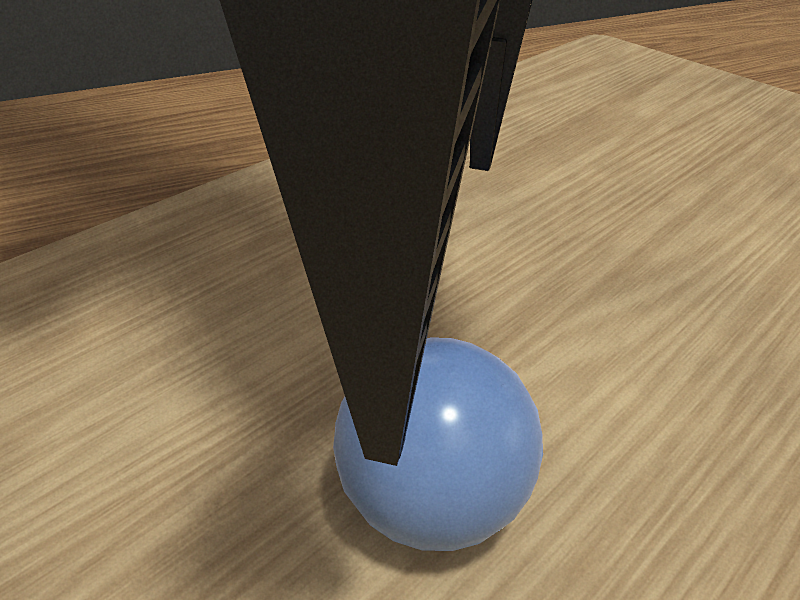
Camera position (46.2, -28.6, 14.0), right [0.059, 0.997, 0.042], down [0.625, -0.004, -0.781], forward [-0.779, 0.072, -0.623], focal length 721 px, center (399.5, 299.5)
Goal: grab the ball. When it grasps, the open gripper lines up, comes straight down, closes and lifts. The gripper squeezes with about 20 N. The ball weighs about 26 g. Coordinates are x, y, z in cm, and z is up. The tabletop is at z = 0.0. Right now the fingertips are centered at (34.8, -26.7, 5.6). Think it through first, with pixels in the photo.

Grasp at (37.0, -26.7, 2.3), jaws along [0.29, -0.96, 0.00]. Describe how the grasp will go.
Open fingertips: (221, 524) and (621, 414)
Their height above the table: 2.3 cm
Way in: clear.
The fingers overlap it by 2.0 cm from their tips.
Width at the pads: 4.1 cm
Once gripped, the pads press on it about 20° from head-on.
Weight: about 26 g
Center of mass: (437, 441), 0.7 cm horizontally from the middle of where it's gripped
The pads can hold that.
Answer: It's held firmly, and lifts cleanly.
